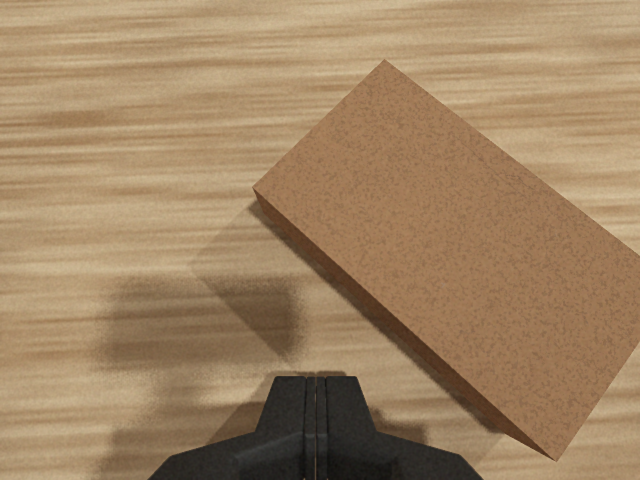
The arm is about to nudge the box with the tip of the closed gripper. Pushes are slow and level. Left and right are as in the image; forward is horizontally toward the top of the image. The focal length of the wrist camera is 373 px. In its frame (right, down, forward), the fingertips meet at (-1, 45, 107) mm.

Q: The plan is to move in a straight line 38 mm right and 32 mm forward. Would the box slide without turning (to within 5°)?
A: No.

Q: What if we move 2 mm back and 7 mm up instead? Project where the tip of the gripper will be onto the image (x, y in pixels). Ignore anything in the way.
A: (315, 408)

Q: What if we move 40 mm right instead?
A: (454, 397)

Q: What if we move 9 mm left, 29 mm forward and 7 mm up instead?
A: (282, 292)
